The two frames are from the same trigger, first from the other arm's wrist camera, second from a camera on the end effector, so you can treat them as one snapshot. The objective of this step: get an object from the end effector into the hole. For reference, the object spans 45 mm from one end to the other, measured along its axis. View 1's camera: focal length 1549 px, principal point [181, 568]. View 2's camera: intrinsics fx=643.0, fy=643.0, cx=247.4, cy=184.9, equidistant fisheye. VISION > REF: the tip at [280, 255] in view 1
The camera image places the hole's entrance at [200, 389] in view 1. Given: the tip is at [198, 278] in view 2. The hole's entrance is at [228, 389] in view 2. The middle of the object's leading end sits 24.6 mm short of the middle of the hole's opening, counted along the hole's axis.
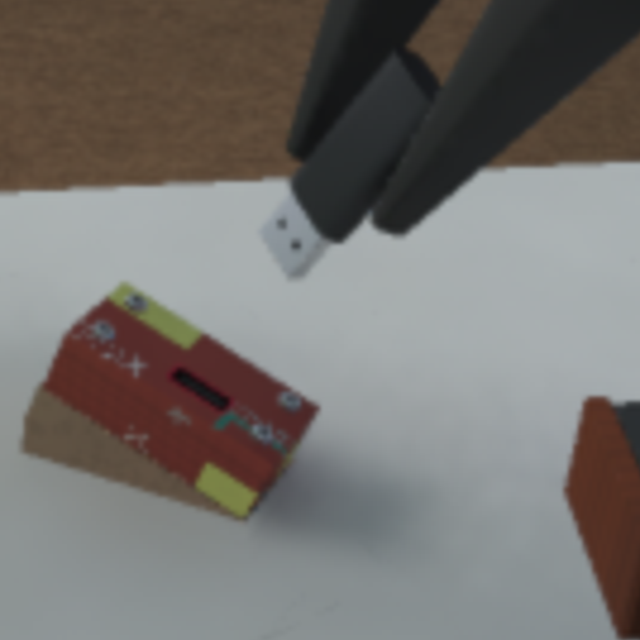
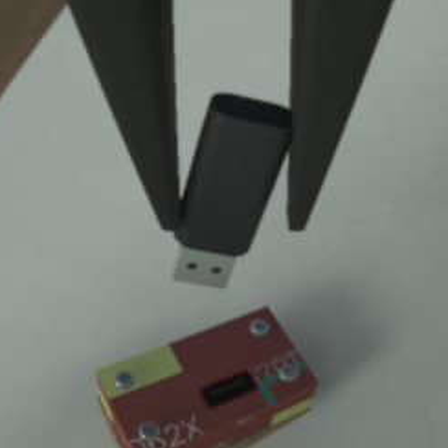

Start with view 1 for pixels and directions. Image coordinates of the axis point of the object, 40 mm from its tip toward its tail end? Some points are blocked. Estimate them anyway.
[409, 100]

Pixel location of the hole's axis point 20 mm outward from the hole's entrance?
[241, 309]

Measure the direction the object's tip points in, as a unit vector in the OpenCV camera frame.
[-0.53, 0.54, 0.65]

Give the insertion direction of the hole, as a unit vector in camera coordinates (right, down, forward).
[-0.37, 0.66, 0.65]

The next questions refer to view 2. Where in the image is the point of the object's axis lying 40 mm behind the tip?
[247, 131]

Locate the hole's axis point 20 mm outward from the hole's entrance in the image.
[236, 346]

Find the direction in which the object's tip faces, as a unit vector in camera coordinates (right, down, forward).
[-0.27, 0.75, 0.60]

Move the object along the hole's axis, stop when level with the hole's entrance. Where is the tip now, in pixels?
[194, 337]

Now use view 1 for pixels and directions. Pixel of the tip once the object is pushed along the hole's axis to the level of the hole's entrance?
[229, 352]

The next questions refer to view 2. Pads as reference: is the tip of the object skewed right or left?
Left

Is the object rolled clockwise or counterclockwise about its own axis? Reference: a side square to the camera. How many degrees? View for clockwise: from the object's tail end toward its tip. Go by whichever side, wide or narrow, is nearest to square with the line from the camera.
Counterclockwise, 11.4 degrees

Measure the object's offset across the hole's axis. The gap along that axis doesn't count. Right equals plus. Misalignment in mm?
-9.7 mm

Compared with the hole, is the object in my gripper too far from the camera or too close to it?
It's too far from the camera.

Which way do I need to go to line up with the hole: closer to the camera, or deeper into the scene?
Closer to the camera.

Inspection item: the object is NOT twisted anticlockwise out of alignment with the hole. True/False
True

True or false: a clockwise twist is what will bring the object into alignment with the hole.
False

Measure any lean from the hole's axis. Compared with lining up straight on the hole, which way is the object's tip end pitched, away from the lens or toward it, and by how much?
Toward the lens, 6.0°

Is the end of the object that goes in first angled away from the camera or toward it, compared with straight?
toward

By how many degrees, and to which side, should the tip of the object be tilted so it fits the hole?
9.5° to the right

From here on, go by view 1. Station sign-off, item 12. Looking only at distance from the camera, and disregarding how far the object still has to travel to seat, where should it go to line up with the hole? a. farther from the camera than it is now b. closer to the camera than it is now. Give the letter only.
b
